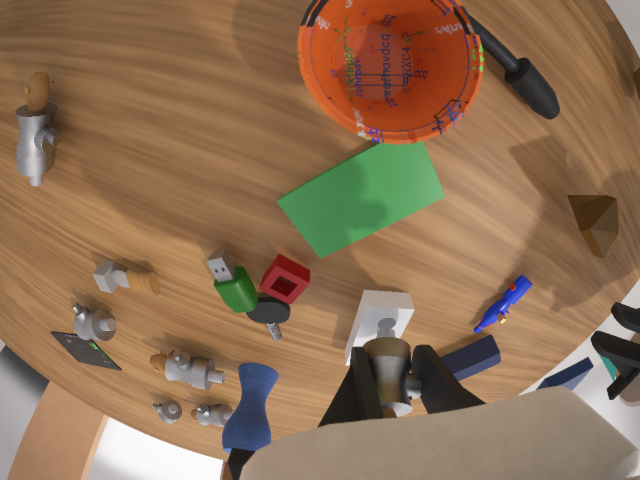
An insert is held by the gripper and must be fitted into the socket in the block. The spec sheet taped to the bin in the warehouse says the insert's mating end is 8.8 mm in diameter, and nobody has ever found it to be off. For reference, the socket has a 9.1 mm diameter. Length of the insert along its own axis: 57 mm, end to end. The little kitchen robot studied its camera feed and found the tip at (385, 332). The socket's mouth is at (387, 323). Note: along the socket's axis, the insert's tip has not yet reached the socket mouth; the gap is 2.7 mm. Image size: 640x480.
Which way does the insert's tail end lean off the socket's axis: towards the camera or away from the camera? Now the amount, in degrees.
Away, 2 degrees

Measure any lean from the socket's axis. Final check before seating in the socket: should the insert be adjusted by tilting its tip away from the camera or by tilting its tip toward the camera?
It should be adjusted by tilting its tip 2° away from the camera.

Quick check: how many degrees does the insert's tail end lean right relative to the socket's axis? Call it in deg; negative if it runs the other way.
-8

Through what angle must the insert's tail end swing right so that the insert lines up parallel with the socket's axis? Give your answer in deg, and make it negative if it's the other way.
+8

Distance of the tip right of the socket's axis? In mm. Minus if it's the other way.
-1
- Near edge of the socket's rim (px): (385, 318)
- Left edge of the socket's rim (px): (377, 325)
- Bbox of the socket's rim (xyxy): [377, 317, 396, 329]
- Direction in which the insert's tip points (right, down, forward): [0.15, -0.60, 0.78]
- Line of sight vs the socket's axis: 52 degrees
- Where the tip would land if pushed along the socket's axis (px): (385, 327)
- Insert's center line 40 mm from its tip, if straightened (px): (398, 408)
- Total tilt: 9 degrees
